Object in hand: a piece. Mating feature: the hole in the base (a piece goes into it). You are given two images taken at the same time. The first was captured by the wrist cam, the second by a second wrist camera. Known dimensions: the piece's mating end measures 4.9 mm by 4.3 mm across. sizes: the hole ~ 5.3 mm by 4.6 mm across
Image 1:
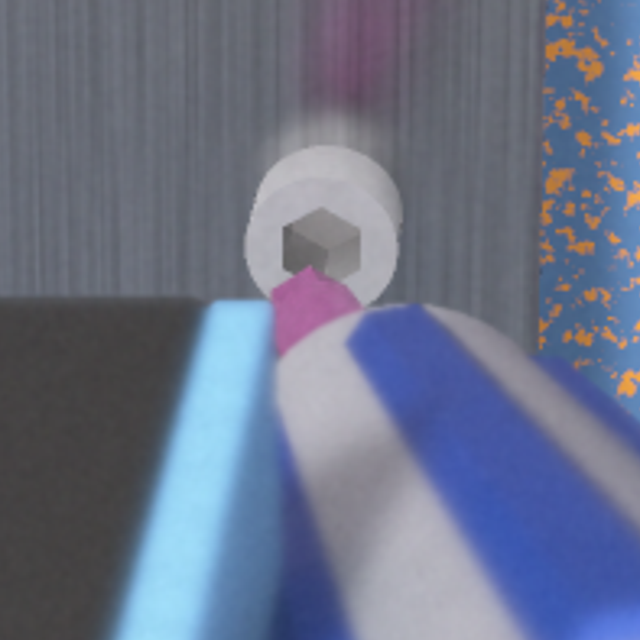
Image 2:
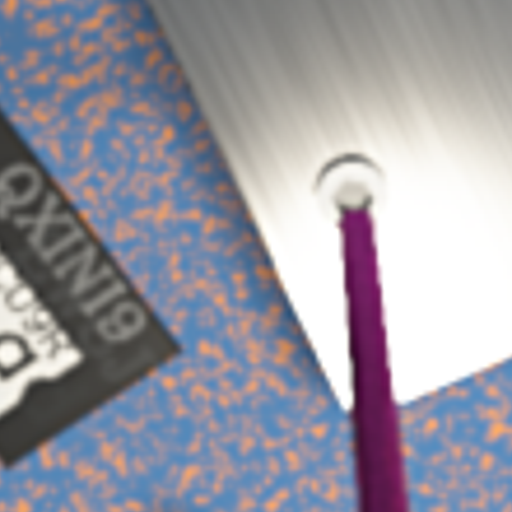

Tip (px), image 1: (310, 309)
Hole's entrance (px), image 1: (321, 248)
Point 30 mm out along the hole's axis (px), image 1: (272, 489)
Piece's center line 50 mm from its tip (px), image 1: (377, 431)
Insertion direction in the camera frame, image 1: [0.00, -0.25, 0.97]
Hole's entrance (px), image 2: (353, 199)
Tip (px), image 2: (356, 222)
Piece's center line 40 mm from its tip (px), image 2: (378, 457)
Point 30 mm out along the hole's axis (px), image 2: (364, 264)
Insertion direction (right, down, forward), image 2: [0.00, -0.28, 0.96]
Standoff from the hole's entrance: 9.8 mm
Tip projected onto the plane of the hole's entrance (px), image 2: (353, 203)
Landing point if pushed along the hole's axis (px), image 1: (323, 240)

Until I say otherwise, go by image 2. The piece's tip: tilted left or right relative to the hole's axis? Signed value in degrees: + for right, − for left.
-1

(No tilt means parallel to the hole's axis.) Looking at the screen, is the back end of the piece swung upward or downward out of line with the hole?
downward

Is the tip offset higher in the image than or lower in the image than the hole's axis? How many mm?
Lower, 0.5 mm

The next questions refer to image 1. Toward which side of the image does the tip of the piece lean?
Left

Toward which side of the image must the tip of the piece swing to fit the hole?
Right
